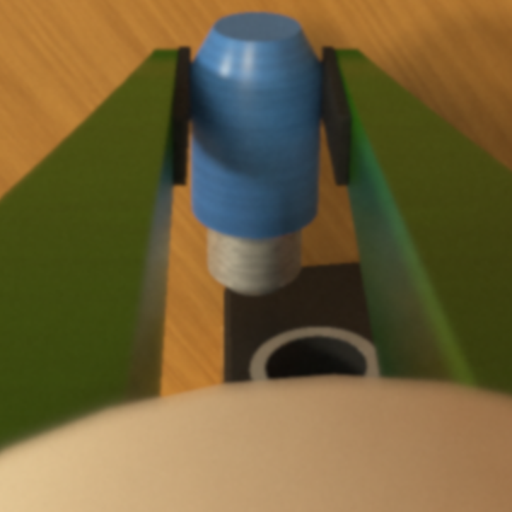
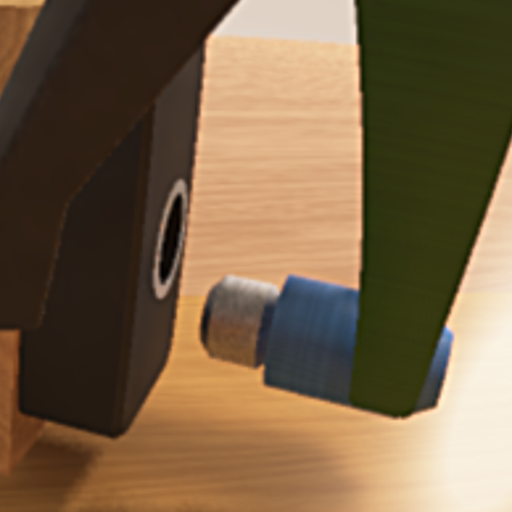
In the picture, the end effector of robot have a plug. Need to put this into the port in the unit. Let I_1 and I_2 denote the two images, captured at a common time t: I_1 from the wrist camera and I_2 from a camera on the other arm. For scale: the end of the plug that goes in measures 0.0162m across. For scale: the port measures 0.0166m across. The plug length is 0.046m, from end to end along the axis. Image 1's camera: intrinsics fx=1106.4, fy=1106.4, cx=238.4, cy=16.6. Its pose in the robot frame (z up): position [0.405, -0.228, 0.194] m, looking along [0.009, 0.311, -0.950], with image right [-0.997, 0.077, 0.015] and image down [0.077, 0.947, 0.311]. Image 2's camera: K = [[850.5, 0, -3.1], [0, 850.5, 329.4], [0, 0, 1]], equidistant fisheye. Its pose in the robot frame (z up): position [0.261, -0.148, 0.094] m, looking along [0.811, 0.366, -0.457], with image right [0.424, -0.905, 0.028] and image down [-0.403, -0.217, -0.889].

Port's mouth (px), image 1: [315, 365]
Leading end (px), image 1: [254, 276]
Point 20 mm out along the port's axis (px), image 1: [308, 257]
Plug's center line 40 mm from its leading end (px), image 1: [256, 63]
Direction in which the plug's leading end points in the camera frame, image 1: [-0.01, 0.94, 0.34]
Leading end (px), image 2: [208, 313]
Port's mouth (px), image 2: [171, 239]
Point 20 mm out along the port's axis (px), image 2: [282, 262]
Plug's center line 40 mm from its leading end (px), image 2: [412, 362]
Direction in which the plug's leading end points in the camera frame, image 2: [-0.87, -0.22, 0.44]
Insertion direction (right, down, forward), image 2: [-0.91, -0.22, 0.37]
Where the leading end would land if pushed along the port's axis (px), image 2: [173, 306]
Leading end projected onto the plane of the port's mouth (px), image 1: [257, 311]

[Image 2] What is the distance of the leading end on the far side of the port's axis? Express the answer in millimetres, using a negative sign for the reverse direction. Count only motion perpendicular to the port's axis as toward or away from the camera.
15

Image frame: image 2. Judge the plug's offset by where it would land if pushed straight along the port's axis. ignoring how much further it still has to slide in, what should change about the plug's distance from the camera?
make it closer

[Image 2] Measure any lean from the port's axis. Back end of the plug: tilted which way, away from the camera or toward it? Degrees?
Toward the camera, 5°

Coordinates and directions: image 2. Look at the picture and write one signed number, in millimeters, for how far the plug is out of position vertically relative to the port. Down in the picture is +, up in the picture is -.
+12 mm

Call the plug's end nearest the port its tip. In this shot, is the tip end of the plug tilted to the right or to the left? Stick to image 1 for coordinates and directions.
It's tilted to the left.

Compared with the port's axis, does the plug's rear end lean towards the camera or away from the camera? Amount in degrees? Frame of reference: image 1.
Towards, 2°
